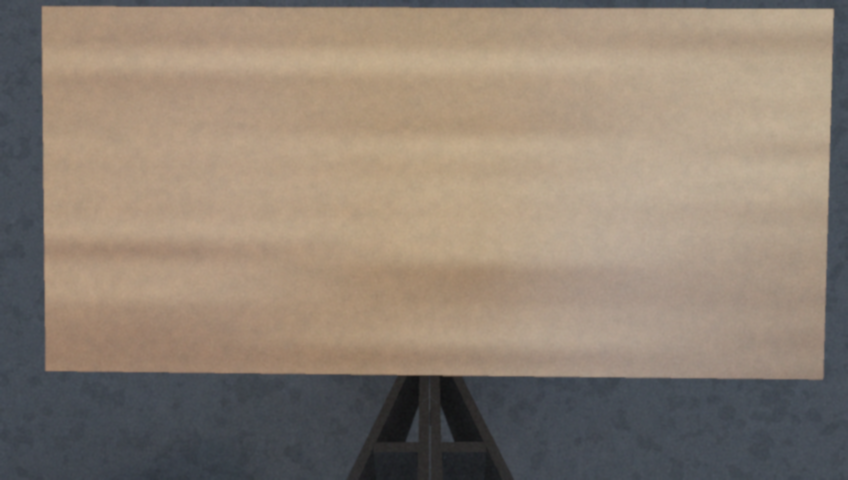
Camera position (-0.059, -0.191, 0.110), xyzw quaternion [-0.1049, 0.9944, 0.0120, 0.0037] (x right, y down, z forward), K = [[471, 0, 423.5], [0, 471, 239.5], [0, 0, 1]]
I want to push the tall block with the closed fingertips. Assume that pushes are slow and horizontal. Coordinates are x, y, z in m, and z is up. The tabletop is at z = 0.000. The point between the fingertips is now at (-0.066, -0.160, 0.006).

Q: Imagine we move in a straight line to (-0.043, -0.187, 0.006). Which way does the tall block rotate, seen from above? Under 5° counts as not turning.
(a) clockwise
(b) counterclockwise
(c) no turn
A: a
